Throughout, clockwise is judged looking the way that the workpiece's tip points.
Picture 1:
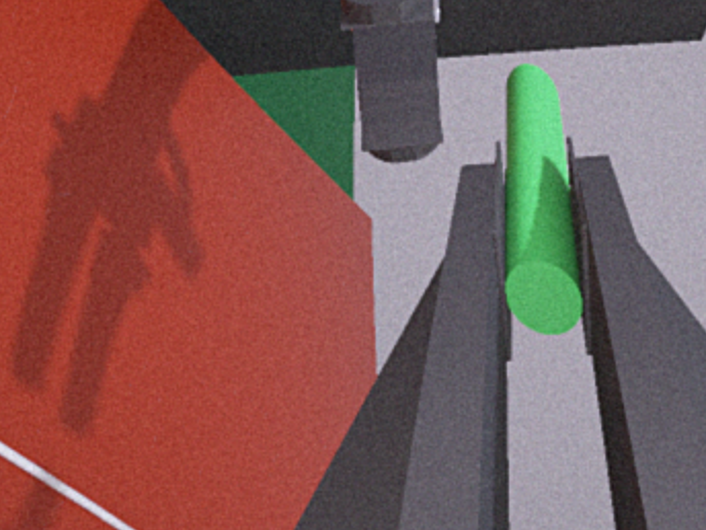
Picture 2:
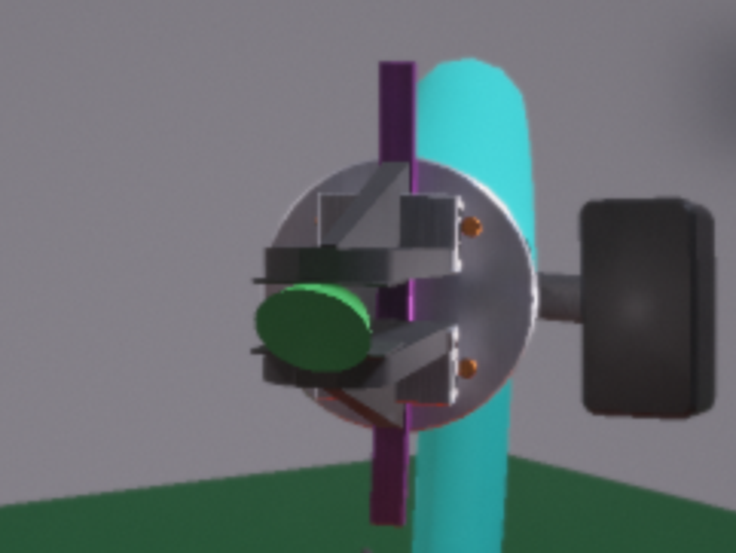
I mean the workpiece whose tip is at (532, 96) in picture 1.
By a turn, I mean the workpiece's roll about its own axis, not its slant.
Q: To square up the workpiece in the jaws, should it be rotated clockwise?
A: yes

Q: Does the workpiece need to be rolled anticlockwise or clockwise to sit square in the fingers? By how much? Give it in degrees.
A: clockwise, 15 degrees
